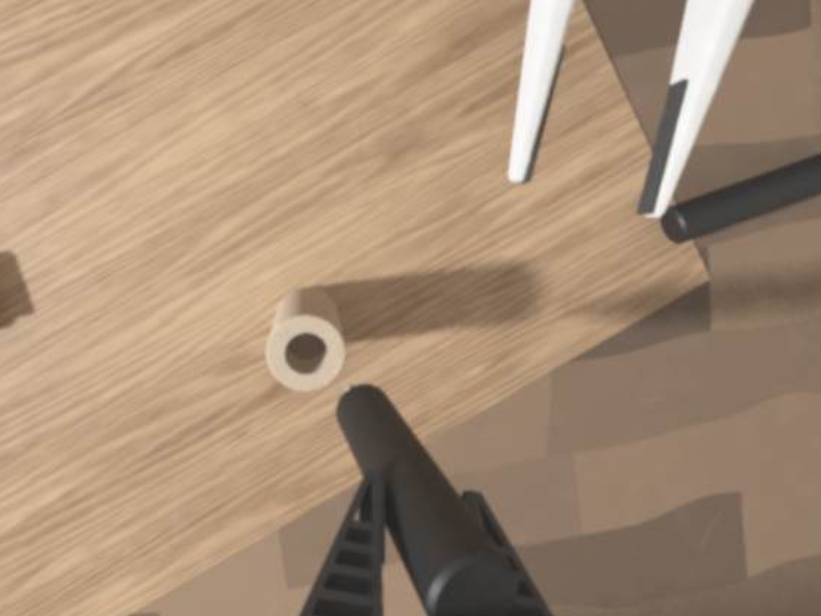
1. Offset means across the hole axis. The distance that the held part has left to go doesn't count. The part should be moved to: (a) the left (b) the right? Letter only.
a

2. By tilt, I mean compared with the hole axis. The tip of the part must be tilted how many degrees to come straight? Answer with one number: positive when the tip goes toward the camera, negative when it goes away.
-3°

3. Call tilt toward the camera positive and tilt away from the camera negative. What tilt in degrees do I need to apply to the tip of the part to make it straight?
-3°

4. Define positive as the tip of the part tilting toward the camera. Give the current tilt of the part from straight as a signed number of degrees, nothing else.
3

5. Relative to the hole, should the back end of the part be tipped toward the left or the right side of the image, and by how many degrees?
Toward the left side, 8 degrees

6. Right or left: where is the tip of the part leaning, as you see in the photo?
left

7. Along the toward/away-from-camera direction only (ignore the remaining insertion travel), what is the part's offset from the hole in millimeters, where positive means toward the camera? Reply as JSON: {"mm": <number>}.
{"mm": -11.2}
